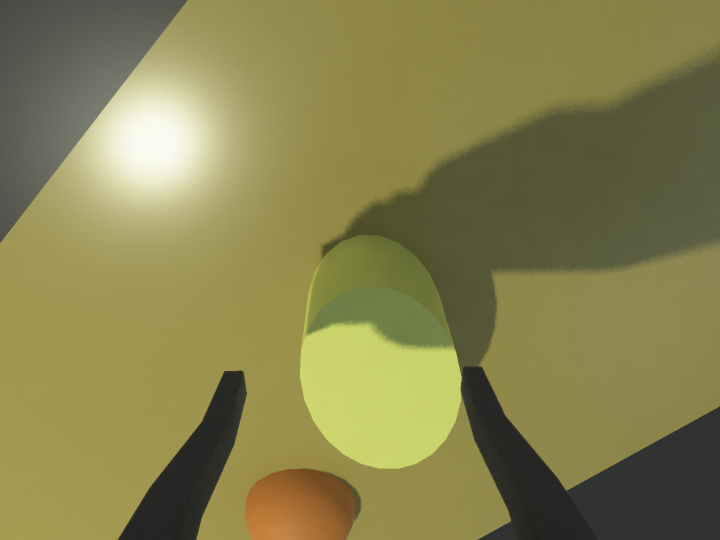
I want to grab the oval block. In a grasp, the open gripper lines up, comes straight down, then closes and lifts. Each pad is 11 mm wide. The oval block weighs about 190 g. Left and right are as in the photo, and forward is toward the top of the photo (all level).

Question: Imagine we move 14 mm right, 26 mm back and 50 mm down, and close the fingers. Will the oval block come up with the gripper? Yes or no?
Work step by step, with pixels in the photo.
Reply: Open fingertips: (302, 350) and (465, 347)
Their height above the table: 15 mm
Way in: clear.
The fingers overlap it by 28 mm from their tips.
Width at the pads: 64 mm
Once gripped, the pads press on it about 5° from head-on.
Weight: about 190 g
Center of mass: (379, 354), 2 mm horizontally from the middle of where it's gripped
The pads can hold that.
Answer: Yes

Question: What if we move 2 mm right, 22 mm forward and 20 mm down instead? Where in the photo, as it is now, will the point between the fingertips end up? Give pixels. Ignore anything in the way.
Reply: (358, 296)
